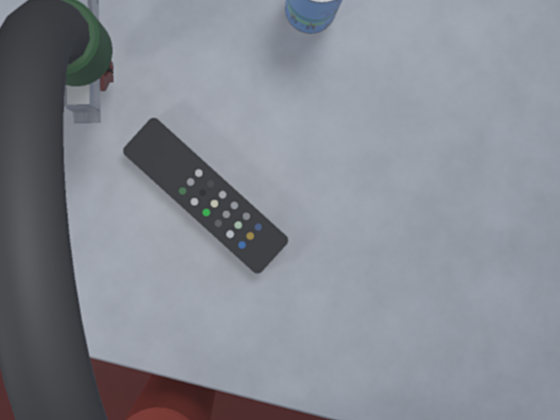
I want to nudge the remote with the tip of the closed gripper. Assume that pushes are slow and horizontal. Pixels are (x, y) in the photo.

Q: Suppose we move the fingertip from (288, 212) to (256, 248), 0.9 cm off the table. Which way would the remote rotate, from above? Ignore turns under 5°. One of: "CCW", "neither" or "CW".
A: CW
